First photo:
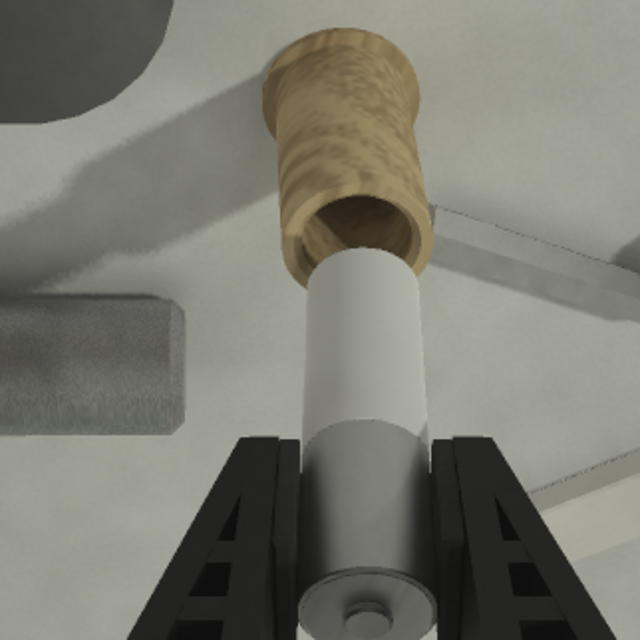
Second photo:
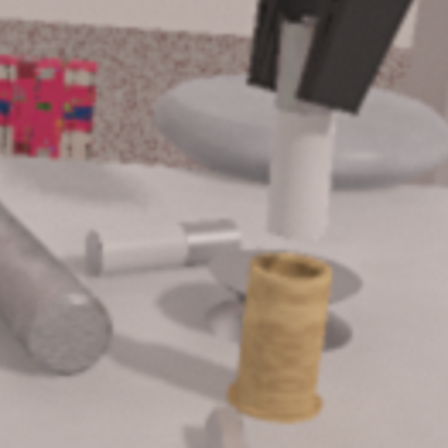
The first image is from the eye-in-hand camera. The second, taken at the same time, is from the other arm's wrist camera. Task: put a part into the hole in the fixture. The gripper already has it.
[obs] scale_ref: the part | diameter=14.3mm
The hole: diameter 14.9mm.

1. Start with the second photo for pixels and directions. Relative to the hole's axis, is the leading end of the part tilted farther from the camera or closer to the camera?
Closer

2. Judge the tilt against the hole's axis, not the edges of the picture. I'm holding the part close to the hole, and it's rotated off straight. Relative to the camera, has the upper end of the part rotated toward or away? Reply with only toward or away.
away

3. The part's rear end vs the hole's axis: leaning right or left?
Left

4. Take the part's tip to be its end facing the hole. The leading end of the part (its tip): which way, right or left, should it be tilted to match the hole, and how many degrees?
Left, 2°
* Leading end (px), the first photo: (362,289)
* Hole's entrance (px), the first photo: (357,245)
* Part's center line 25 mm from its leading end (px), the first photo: (364,431)
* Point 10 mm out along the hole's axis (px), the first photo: (363,294)
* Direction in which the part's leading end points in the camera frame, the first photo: [0.00, -0.66, 0.75]
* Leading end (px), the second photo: (295,231)
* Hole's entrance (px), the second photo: (290,266)
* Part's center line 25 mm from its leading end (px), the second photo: (304,129)
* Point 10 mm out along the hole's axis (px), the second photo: (295,227)
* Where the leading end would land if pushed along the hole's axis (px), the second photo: (290,266)
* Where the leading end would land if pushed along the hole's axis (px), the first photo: (357,245)
